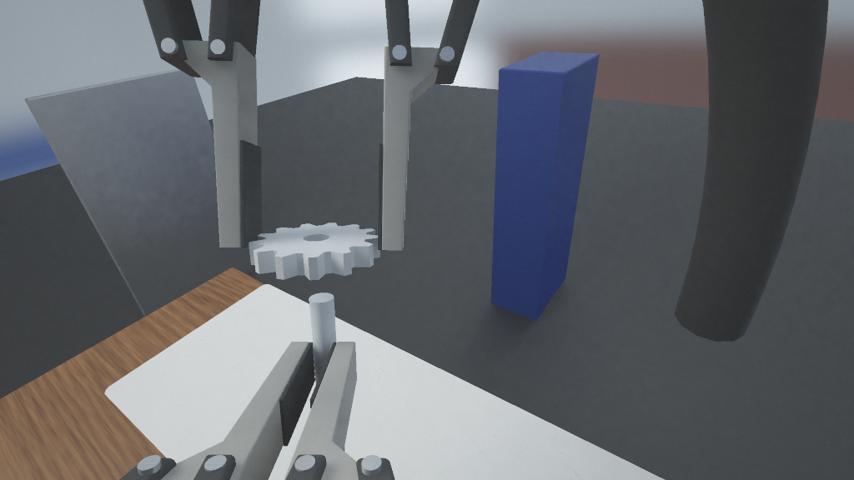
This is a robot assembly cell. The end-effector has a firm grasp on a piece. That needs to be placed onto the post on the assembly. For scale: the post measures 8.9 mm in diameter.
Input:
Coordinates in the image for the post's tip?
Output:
[321, 297]
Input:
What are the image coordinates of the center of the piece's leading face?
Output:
[317, 257]
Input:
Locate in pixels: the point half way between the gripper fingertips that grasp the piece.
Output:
[316, 246]
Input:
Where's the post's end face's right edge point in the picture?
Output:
[333, 296]
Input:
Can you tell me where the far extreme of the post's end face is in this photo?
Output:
[321, 292]
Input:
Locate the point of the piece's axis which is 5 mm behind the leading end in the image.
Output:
[316, 243]
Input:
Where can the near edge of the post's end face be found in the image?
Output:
[321, 302]
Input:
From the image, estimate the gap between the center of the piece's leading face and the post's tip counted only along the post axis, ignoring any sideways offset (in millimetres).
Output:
16 mm
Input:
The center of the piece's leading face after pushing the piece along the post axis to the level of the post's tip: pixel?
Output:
[320, 299]
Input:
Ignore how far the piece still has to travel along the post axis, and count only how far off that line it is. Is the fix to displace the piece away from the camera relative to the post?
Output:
Yes
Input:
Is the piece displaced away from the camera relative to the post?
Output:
No
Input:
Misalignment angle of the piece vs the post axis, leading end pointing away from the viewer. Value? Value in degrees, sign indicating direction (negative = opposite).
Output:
0
